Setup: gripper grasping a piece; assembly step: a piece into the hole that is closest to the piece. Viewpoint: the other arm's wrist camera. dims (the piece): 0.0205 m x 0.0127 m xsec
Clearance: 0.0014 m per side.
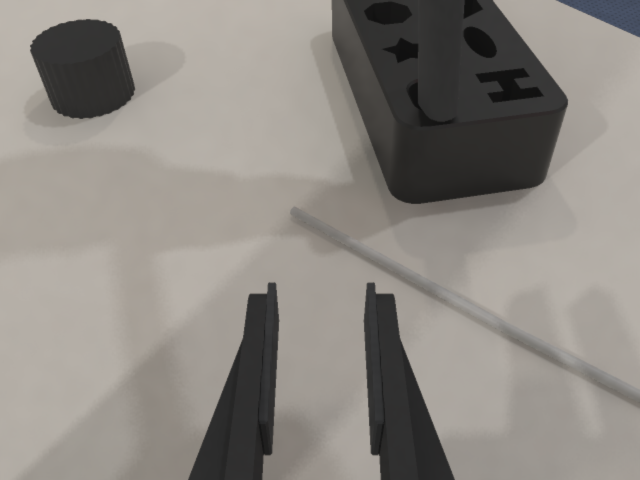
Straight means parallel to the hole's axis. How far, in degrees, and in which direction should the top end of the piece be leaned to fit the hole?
4.5° to the right

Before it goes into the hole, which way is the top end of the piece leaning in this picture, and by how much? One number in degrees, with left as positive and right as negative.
4.5°

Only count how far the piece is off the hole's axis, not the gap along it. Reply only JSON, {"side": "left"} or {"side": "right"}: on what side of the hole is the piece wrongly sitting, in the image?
{"side": "right"}

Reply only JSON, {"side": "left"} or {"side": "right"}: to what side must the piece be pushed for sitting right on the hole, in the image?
{"side": "left"}

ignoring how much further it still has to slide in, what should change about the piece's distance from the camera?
make it farther

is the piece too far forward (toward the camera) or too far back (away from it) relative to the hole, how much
too far forward, 10.4 mm

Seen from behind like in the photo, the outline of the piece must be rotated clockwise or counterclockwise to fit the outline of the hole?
clockwise
